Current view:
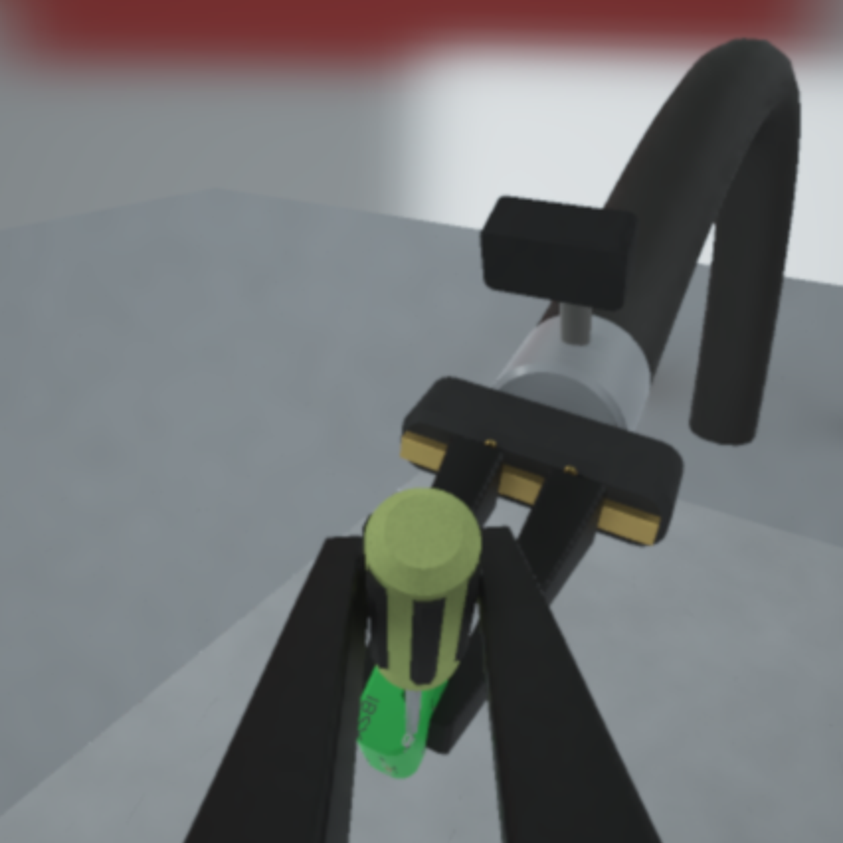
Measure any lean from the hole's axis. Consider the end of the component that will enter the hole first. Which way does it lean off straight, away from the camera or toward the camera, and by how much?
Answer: Away from the camera, 2°
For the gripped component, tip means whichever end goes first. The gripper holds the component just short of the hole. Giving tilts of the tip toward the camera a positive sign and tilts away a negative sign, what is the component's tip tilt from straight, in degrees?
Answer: -2°
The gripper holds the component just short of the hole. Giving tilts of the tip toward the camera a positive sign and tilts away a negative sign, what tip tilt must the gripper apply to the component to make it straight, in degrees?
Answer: +2°
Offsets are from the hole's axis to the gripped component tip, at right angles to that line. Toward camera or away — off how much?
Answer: 9.2 mm toward the camera.
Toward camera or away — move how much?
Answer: 9.2 mm away from the camera.
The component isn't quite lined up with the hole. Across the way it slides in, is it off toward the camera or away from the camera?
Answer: toward
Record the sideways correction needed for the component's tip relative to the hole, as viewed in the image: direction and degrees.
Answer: Right, 5°
